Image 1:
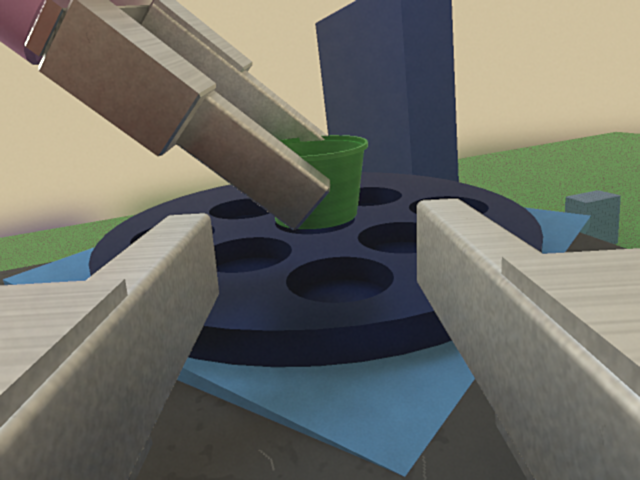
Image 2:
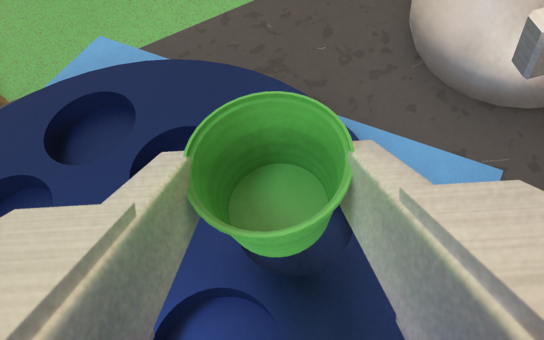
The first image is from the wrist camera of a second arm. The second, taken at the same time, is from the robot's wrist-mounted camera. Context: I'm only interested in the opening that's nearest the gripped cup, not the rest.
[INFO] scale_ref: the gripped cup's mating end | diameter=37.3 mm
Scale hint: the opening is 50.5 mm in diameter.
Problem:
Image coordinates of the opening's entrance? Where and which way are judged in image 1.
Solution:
(339, 277)
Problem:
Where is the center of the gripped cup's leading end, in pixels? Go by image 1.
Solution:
(316, 215)
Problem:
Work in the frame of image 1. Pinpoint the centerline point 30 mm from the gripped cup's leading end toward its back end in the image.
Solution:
(310, 150)
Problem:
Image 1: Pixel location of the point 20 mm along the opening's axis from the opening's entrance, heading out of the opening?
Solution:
(337, 237)
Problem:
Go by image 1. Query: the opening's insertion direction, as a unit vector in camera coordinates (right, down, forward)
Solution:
[0.06, 0.94, 0.35]
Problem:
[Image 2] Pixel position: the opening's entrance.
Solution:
(293, 218)
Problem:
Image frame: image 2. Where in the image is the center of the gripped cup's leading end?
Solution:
(278, 206)
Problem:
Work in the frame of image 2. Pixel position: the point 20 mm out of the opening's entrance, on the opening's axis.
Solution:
(290, 195)
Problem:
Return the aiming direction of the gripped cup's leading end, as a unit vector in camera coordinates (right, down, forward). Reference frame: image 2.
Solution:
[0.12, 0.53, 0.84]
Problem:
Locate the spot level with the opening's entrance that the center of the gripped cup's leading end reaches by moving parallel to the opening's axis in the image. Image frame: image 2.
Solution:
(285, 239)
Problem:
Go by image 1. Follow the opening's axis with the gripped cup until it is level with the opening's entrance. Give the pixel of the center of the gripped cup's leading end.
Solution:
(319, 274)
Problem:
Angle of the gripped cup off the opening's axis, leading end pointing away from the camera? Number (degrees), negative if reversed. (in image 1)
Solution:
0
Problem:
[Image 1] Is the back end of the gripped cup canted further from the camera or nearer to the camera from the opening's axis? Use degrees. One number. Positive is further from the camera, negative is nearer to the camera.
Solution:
0
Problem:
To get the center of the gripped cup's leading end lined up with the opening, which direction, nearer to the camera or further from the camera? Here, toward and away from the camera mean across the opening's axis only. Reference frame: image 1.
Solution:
Nearer
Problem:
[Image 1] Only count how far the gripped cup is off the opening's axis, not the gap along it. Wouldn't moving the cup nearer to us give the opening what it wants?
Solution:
Yes
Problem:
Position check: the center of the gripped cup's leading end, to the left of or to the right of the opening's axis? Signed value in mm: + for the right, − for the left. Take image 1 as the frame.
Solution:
-9
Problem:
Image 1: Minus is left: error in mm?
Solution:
-9 mm
